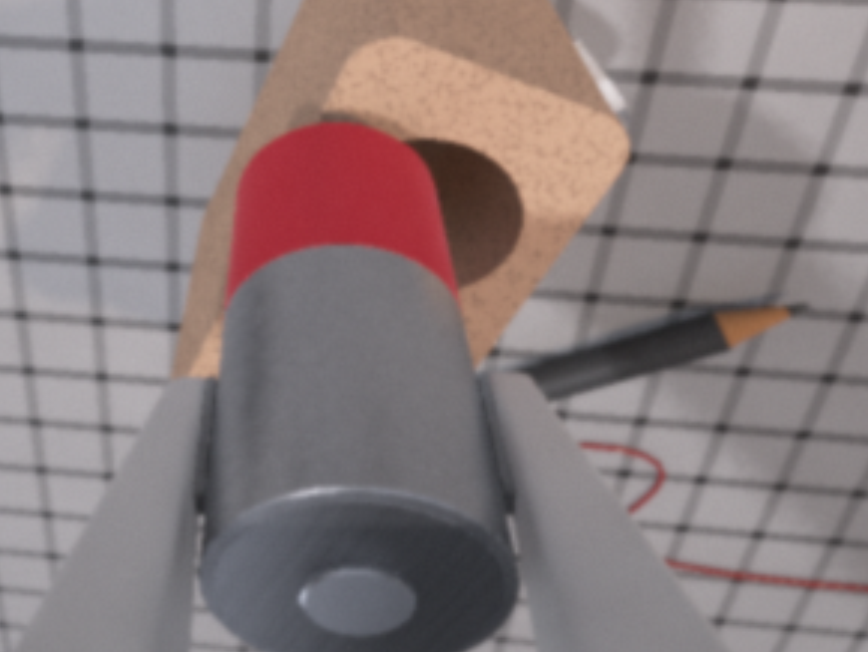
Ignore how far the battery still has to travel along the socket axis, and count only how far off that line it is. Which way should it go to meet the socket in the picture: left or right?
Right
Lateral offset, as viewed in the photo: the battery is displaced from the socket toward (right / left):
Left
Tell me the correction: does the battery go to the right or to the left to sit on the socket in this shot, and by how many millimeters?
To the right, 14.5 millimeters
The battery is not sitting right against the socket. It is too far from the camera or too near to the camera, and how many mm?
Too near to the camera, by 8.9 mm.
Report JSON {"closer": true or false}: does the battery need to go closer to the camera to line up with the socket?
{"closer": false}
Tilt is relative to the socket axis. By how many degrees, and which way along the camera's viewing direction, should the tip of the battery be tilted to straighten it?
2° away from the camera
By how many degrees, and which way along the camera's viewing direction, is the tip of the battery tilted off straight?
2° toward the camera
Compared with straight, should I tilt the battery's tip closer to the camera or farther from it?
Farther from the camera.
